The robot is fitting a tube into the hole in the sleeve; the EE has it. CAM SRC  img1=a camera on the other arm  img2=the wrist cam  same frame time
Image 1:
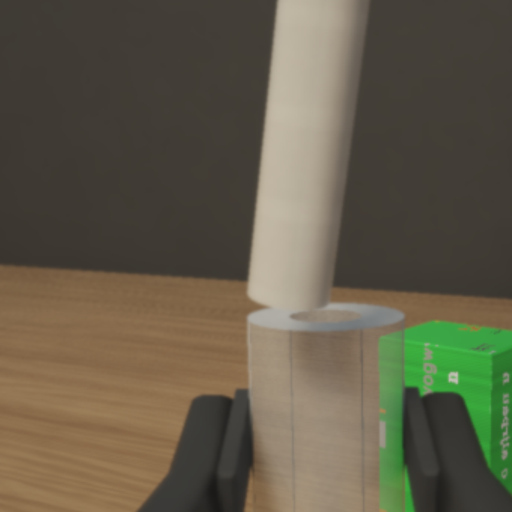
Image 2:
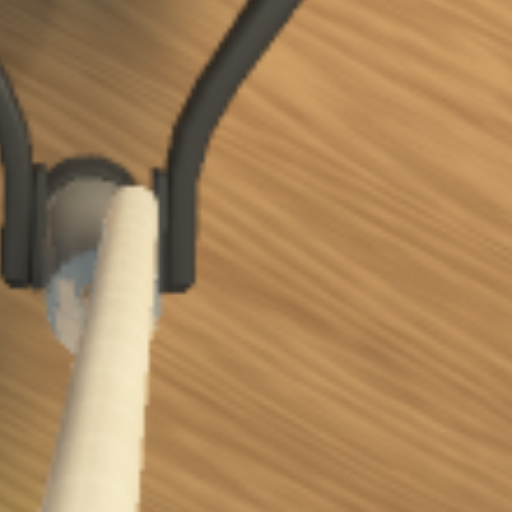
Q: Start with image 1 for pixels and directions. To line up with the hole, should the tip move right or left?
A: right

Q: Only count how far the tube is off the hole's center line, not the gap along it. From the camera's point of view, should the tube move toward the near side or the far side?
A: Toward the far side.

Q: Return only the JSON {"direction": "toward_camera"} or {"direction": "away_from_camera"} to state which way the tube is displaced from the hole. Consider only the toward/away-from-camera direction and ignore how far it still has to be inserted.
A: {"direction": "toward_camera"}

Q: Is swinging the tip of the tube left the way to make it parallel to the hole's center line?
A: no

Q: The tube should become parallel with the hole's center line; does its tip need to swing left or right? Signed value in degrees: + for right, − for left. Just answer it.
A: 8

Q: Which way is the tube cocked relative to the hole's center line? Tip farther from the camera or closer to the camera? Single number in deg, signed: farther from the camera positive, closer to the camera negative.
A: 8
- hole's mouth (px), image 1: [325, 315]
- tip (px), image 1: [288, 296]
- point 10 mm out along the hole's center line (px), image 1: [324, 231]
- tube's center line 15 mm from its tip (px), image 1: [307, 141]
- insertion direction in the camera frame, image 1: [0.02, 0.99, 0.12]
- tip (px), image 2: [133, 211]
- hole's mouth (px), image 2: [103, 304]
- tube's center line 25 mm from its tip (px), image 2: [127, 252]
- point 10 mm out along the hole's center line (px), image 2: [108, 333]
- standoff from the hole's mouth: 5 mm
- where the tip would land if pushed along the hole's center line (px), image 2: [130, 199]
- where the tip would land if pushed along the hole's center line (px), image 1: [289, 347]

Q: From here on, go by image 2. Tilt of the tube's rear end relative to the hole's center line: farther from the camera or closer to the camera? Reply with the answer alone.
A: closer
